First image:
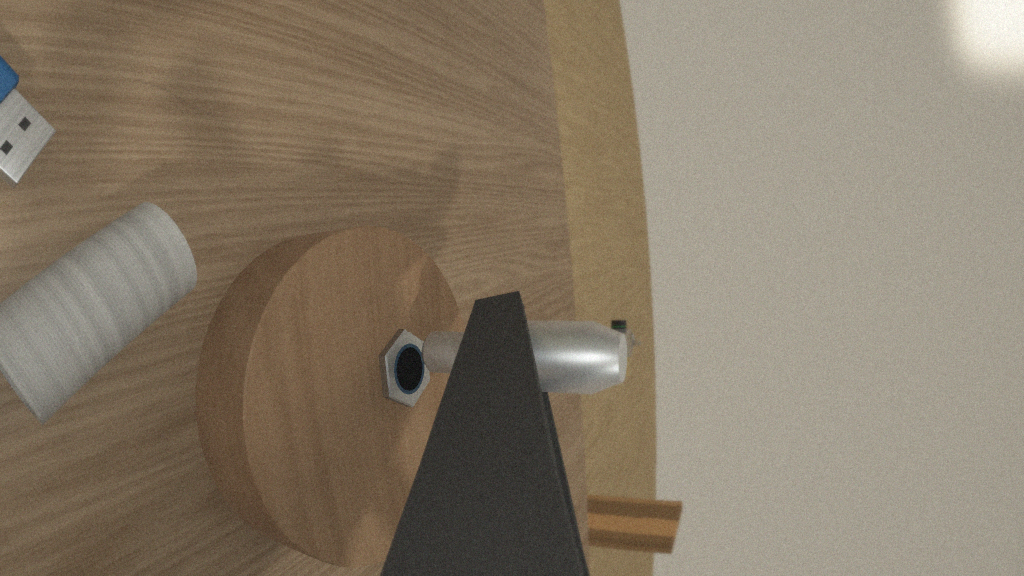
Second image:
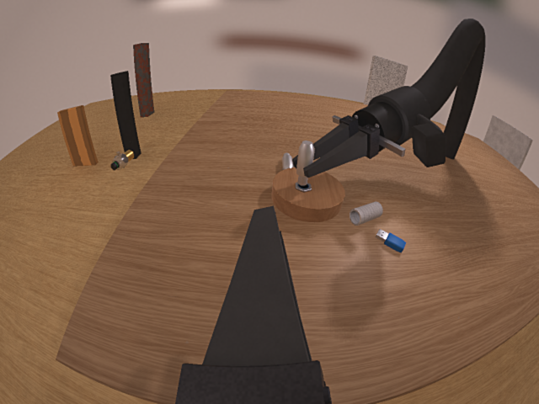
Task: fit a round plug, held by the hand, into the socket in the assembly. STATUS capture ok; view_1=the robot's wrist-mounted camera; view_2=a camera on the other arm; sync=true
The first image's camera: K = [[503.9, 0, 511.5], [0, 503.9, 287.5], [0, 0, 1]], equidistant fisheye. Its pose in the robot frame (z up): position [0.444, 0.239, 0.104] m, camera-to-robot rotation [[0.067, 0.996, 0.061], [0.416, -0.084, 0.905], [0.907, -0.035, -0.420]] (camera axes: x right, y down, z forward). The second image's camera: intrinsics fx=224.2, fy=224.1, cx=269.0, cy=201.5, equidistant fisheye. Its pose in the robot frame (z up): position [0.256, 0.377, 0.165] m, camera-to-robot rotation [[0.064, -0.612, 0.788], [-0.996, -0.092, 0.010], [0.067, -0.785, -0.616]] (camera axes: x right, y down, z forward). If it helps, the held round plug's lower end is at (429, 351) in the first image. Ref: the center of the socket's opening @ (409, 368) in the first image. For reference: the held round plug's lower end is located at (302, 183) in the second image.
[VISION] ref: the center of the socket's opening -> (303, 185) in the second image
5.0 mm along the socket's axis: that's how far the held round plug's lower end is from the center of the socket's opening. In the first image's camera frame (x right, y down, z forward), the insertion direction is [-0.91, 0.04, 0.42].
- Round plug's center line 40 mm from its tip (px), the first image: (581, 357)
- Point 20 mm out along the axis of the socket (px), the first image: (476, 372)
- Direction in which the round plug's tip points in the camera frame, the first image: [-0.92, 0.02, 0.39]
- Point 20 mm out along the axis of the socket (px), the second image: (306, 170)
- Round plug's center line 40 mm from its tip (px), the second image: (306, 151)
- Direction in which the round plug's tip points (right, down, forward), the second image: [-0.04, 0.80, 0.60]
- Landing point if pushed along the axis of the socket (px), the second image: (301, 187)
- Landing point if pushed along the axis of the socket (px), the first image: (413, 351)
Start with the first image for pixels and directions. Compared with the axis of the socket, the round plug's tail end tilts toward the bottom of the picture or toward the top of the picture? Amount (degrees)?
Down, 1 deg
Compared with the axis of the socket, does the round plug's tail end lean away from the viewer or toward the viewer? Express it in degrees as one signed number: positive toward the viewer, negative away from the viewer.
-2
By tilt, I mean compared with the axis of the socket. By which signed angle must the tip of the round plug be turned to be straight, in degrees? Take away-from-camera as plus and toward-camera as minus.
+2°
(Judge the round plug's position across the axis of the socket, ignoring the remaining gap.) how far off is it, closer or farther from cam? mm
farther, 1 mm
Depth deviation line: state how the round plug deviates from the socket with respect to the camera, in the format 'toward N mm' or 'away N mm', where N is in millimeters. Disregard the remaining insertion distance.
away 1 mm
